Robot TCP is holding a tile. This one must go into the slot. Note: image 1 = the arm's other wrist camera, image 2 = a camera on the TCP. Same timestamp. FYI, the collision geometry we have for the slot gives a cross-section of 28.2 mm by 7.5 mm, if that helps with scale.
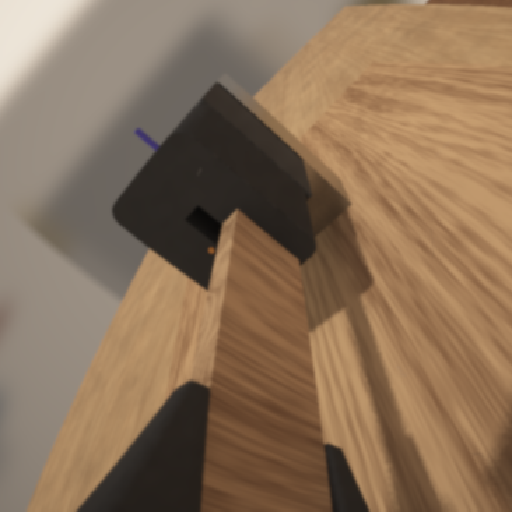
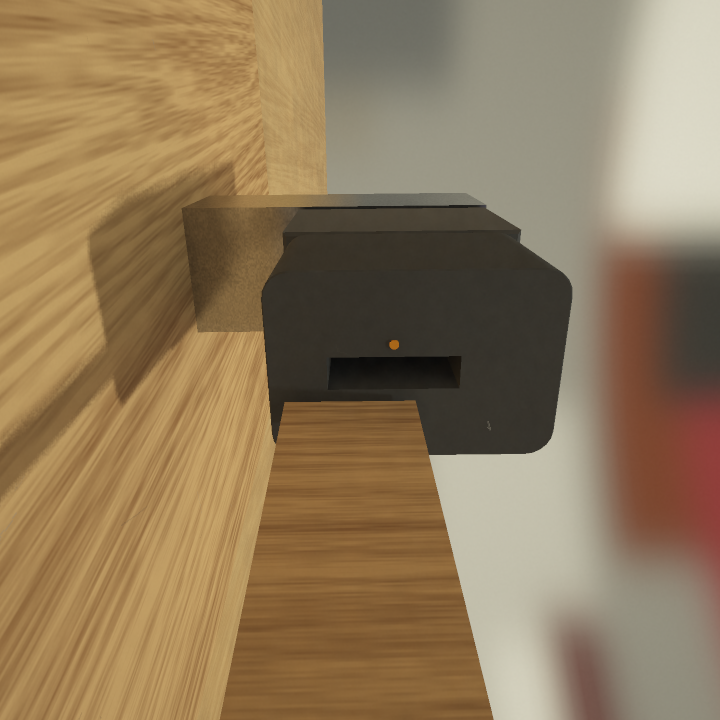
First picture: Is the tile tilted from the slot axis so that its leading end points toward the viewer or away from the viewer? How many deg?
Away, 2°
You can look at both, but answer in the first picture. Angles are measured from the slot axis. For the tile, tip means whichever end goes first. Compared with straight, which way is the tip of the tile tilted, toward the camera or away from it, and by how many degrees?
Away from the camera, 2°
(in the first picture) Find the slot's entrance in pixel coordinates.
(223, 238)
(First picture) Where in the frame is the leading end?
(262, 242)
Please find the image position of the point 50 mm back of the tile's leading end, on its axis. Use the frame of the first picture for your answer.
(260, 354)
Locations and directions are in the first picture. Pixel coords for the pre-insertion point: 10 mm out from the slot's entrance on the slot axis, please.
(220, 254)
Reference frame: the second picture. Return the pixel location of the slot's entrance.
(393, 373)
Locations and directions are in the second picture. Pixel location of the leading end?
(350, 415)
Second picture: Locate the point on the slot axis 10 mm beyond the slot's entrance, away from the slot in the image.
(396, 394)
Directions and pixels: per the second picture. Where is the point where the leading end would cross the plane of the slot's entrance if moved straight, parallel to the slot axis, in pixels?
(350, 410)
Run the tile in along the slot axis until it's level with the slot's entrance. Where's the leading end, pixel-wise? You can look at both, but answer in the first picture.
(262, 238)
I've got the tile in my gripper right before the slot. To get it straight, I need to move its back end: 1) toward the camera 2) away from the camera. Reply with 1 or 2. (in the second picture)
1
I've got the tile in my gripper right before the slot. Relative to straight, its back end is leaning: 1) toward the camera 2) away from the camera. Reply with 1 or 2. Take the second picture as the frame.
2
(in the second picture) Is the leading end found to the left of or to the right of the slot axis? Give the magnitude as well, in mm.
Left, 9.7 mm
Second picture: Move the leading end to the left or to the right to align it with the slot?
Right
